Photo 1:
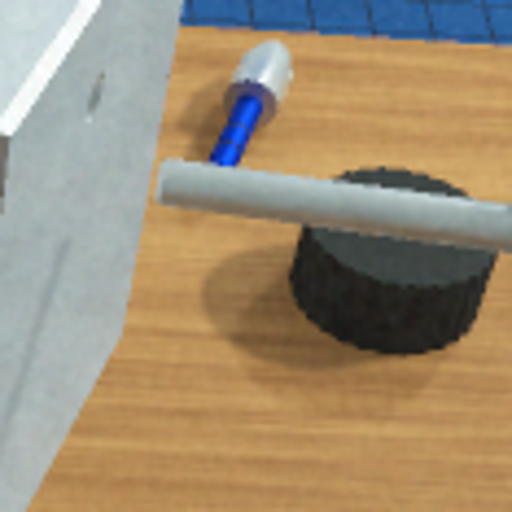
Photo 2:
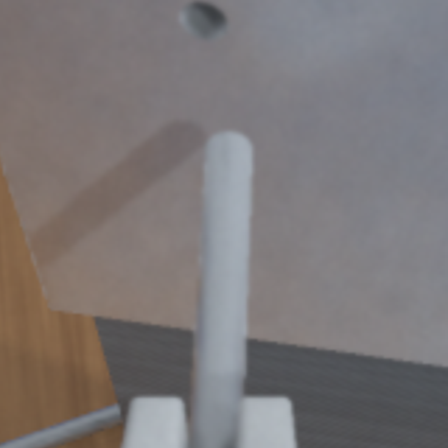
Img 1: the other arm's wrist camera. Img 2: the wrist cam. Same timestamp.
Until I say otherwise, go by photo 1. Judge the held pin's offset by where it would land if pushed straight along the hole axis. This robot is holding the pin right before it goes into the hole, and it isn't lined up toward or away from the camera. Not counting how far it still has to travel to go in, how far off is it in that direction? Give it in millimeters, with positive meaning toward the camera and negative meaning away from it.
-8.5 mm
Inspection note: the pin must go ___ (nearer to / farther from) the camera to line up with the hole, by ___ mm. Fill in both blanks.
Nearer to, 8.5 mm
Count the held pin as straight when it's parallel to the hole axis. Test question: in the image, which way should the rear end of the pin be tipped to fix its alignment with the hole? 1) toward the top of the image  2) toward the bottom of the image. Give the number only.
2
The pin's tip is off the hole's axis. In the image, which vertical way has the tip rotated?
Down
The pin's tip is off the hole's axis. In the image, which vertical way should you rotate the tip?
Up
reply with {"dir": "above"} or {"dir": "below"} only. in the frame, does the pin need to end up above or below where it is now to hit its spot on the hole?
{"dir": "above"}
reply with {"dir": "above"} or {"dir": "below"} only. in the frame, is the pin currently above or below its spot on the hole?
{"dir": "below"}
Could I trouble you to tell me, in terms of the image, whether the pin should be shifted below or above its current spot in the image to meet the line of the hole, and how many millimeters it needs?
Above, 6.2 mm
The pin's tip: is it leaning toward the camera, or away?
toward
